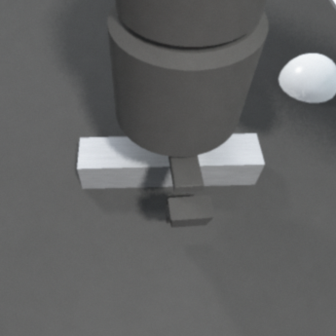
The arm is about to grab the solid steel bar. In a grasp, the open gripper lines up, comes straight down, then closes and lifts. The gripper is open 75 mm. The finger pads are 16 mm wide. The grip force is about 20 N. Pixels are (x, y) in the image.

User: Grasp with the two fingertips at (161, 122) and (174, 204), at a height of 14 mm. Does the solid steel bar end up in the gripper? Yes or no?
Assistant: Yes
